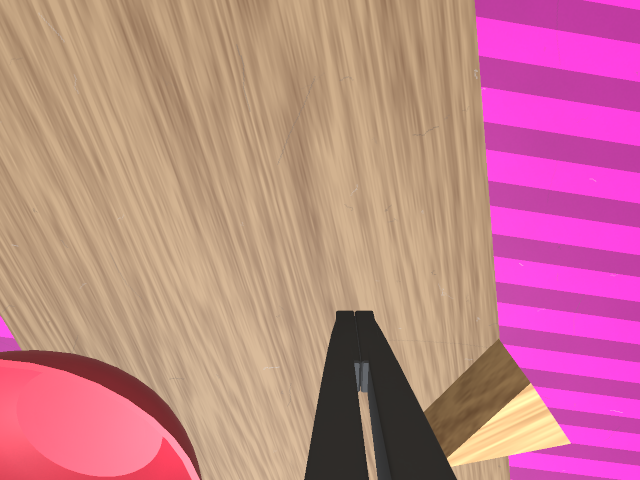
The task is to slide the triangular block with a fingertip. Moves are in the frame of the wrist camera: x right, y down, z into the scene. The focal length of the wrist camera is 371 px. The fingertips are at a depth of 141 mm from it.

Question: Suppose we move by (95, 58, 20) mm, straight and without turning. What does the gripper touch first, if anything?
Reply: The triangular block

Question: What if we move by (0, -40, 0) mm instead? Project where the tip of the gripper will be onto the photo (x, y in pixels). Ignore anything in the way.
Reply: (354, 217)
